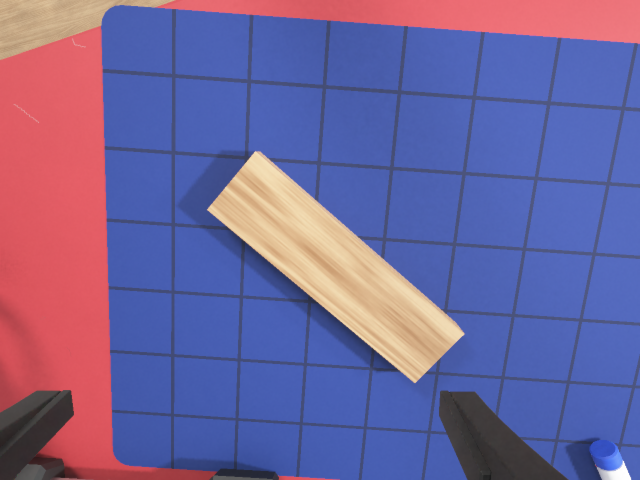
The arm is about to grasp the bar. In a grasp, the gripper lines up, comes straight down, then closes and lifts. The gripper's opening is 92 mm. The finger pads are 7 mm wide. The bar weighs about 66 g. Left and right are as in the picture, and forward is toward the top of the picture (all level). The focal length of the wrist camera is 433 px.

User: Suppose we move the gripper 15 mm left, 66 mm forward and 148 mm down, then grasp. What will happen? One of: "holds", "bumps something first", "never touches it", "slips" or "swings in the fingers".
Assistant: slips

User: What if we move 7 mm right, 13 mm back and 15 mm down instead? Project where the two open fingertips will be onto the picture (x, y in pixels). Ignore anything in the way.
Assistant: (132, 412) and (448, 412)

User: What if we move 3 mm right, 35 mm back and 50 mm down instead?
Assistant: (166, 409) and (407, 410)
